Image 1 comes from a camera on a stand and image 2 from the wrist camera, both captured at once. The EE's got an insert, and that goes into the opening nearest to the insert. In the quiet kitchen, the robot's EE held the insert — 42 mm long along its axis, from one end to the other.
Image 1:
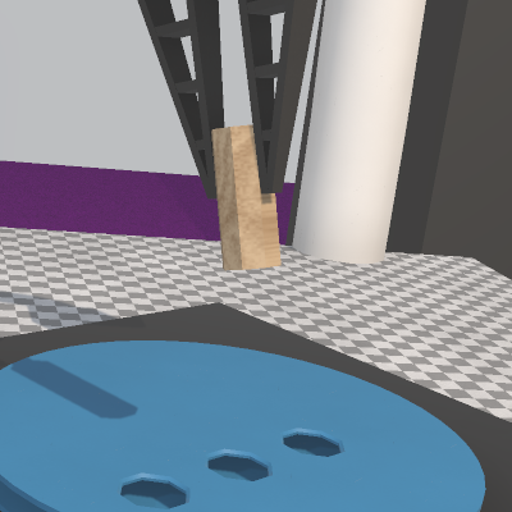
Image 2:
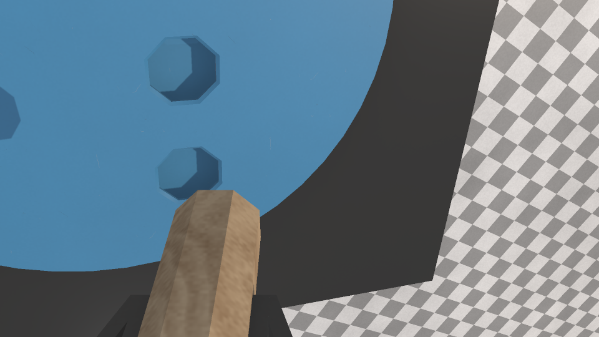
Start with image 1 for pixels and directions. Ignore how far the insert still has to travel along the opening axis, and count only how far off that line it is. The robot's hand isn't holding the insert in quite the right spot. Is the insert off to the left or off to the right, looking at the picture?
It's off to the left.
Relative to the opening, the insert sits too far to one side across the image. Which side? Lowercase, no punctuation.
left
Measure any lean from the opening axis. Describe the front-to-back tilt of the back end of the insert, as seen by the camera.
Leaning away from the camera
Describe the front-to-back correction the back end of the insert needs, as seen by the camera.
Leaning toward the camera
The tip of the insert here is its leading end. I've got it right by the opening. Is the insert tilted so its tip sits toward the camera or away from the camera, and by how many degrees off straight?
Tip toward the camera, 11°
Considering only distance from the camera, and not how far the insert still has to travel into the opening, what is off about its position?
It is too close to the camera
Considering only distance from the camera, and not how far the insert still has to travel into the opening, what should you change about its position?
Move it farther from the camera
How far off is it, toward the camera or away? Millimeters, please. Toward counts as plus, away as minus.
+3.4 mm
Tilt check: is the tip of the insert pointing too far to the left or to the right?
right
